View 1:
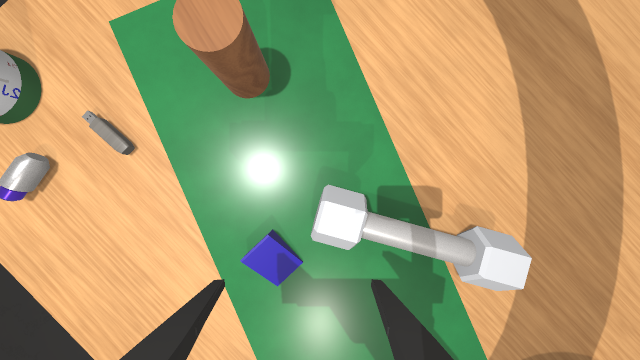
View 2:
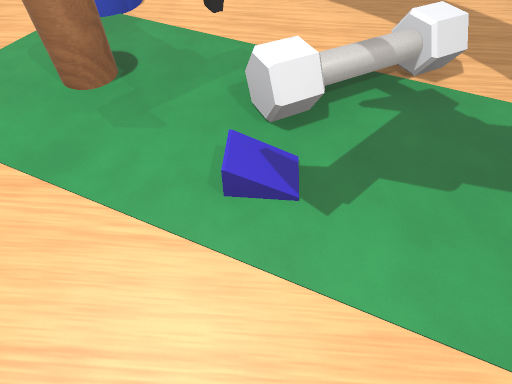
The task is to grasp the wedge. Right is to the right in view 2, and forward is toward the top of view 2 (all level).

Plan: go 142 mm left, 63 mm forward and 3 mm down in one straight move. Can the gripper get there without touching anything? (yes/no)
yes
